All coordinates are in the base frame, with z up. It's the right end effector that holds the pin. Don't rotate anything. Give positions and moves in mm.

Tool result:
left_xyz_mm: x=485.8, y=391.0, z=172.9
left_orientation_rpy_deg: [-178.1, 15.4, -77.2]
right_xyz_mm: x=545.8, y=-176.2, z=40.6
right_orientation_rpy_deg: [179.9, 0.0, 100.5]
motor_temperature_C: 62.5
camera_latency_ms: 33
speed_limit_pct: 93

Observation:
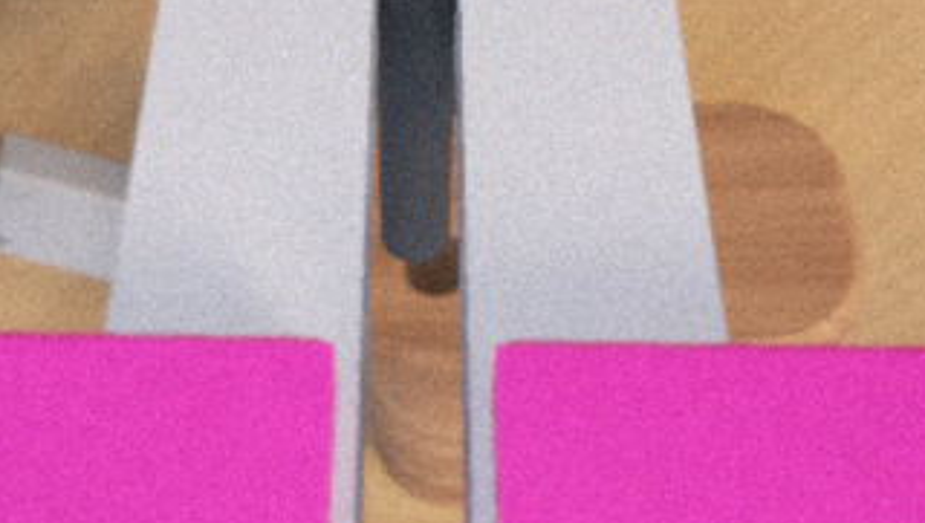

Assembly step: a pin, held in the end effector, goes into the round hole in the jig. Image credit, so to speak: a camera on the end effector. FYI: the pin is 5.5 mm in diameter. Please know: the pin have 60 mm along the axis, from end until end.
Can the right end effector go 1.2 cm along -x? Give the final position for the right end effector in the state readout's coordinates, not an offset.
x=533.8, y=-176.2, z=40.6
